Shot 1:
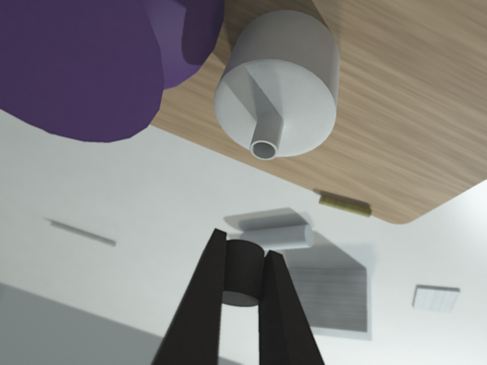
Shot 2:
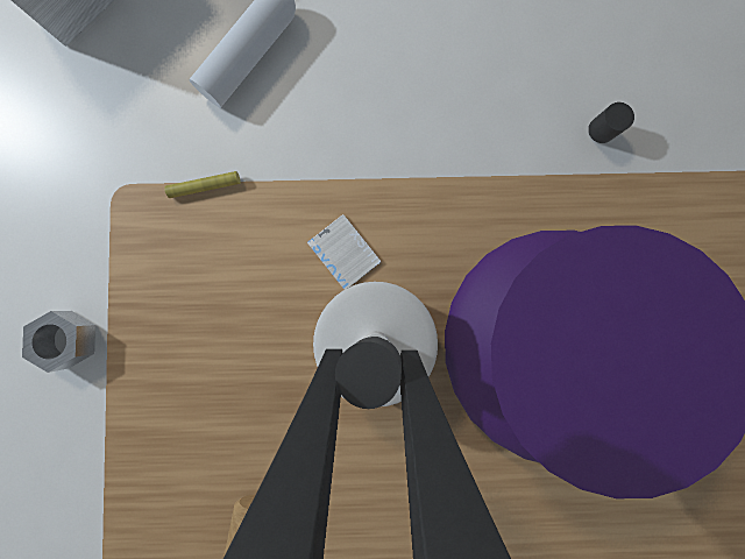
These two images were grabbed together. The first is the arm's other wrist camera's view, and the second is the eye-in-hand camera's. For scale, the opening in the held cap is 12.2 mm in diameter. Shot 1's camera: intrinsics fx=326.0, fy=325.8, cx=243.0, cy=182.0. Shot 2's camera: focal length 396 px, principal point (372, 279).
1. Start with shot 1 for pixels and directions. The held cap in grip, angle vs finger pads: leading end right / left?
Left

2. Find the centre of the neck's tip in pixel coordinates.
(263, 150)

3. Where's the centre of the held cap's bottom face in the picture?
(241, 249)

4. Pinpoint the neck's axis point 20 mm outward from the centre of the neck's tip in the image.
(253, 191)

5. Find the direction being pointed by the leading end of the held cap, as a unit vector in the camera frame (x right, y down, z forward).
[0.14, -0.81, 0.57]

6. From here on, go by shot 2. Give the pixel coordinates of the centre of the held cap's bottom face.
(373, 364)

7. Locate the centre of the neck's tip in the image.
(376, 349)

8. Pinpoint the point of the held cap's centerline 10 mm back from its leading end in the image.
(370, 371)

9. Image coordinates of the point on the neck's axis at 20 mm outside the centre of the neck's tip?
(376, 356)

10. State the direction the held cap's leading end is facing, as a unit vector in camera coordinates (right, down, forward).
[0.09, 0.07, 0.99]

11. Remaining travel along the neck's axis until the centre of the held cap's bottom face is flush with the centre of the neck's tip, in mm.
42.2 mm

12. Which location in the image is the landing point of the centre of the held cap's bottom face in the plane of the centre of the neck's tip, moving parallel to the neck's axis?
(373, 347)

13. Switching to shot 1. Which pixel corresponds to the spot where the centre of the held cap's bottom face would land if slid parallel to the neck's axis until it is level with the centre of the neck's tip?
(265, 152)

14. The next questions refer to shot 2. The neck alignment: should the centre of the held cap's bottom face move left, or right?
Right
